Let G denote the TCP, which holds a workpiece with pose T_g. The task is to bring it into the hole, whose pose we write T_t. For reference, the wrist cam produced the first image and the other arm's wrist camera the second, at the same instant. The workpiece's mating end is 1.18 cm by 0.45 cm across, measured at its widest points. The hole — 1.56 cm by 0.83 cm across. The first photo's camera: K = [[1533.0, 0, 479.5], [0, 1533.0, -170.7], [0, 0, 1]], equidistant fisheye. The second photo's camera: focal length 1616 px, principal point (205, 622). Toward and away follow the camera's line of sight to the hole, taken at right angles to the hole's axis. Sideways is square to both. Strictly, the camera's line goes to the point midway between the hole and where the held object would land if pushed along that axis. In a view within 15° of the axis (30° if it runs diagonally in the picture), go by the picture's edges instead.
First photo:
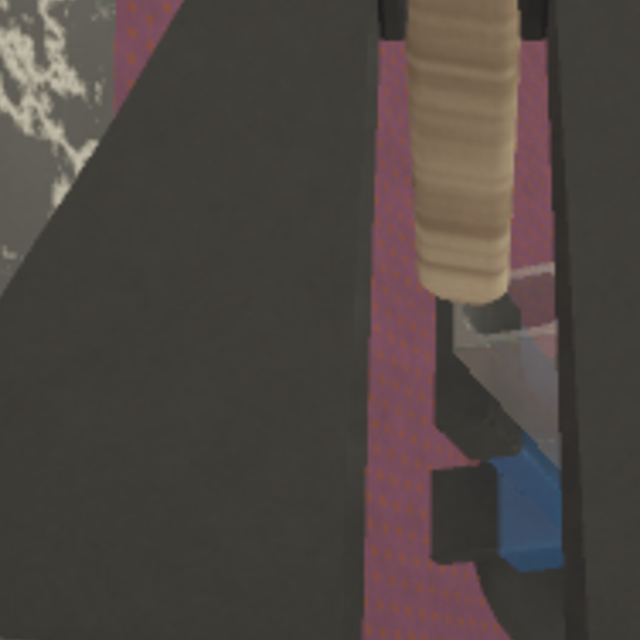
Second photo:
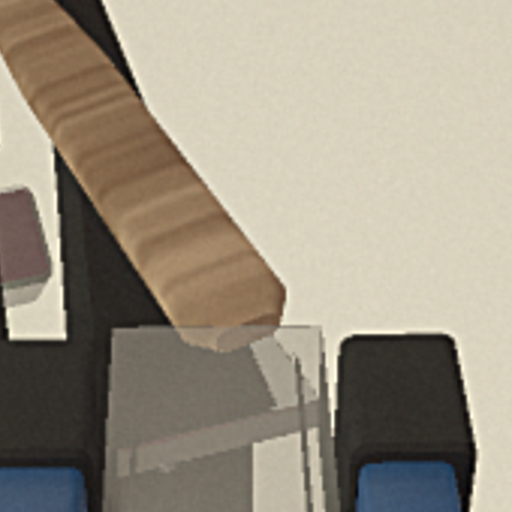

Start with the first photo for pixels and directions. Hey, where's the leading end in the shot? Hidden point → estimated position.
(462, 293)
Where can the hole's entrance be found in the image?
(515, 303)
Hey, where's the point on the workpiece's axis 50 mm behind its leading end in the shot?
(462, 77)
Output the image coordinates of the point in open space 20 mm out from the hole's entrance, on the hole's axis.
(464, 236)
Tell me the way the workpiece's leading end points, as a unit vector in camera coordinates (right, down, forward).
[-0.01, 0.70, 0.71]
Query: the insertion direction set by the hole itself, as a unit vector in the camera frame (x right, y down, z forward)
[0.34, 0.67, 0.66]
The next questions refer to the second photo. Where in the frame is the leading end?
(248, 332)
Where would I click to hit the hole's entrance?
(217, 375)
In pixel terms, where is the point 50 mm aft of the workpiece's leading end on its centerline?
(92, 114)
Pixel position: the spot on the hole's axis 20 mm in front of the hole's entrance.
(215, 257)
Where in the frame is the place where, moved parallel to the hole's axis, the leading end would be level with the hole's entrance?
(251, 408)
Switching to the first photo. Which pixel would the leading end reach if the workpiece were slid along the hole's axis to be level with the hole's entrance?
(494, 331)
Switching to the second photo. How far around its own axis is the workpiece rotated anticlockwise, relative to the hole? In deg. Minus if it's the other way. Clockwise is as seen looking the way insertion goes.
-10
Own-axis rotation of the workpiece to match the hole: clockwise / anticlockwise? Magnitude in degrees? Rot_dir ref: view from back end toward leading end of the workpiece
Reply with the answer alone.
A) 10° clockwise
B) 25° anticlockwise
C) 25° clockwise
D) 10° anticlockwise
D
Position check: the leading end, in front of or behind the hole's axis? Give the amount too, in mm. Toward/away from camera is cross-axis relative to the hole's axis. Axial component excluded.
Behind, 4 mm
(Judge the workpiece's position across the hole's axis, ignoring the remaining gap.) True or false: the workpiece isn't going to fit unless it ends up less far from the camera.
True
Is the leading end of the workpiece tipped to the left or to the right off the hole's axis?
Right
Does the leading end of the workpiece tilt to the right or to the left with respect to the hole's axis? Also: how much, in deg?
Right, 21°
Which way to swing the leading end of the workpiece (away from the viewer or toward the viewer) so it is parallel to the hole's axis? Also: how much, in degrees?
0°
